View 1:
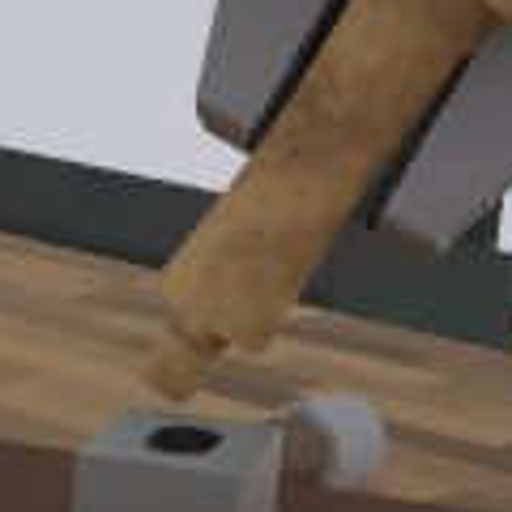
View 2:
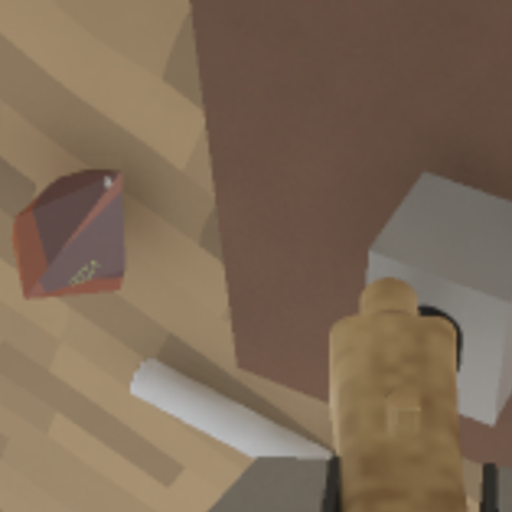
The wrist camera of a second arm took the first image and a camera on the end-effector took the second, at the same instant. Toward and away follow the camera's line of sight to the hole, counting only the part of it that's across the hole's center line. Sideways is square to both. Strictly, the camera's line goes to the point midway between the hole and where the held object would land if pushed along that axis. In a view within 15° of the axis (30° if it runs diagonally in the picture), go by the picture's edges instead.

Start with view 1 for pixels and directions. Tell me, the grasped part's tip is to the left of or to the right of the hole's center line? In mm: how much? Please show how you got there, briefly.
Tip at x=162, y=386, hole at x=183, y=439
Gap along the axis ≈ 3.6 mm
Pushed straight in, it lands at x=159, y=420
Its miss has a component of 25.1 px left
Scale that way ≈ 9.92 px/mm
Offset = 25.1 / 9.92 = 2.5 mm
Answer: left, 2.5 mm
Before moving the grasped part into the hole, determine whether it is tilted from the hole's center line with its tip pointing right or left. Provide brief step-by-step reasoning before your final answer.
Tip at x=162, y=386
30 mm back along its center line: x=333, y=138
If it were straight, that would be at x=186, y=84
The difference has a component of 151.4 px right
At about 10.23 px/mm, that's 151.4 / 10.23 = 14.8 mm
Its tail end leans asin(14.8 / 30) = 30° that way, so its tip points left
Answer: left
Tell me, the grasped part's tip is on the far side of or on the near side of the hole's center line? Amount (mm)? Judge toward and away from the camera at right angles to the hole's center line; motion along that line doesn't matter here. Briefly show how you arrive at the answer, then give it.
View 1: tip at x=162, y=386, hole at x=183, y=439
View 2: tip at x=387, y=315, hole at x=433, y=342
Let g be the gap along the axis, d the offset away from view 1's camera, and s the offset to the right in view 1
s ≈ -2.5 mm
In view 1 it looks 5.2 mm out along the axis: 0.97 g + 0.26 d = 5.2
In view 2 it looks 0.1 mm out along the axis: 0.79 g - 0.53 d - 0.31 s = 0.1
Solving: g = 3.6 mm, d = 6.6 mm
Answer: far side, 6.6 mm
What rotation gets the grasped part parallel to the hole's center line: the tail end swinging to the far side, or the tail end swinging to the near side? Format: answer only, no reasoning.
near side
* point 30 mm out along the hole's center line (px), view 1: x=209, y=133
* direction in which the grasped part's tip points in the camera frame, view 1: [-0.57, 0.79, 0.23]
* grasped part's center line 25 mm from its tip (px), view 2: x=400, y=489
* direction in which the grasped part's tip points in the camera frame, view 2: [-0.07, -0.71, 0.70]
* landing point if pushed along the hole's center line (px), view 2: x=402, y=293
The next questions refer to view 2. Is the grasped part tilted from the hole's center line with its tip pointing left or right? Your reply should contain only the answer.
left
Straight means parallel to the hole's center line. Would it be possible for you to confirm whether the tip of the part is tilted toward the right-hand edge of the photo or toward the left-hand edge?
It is tilted toward the left-hand edge.
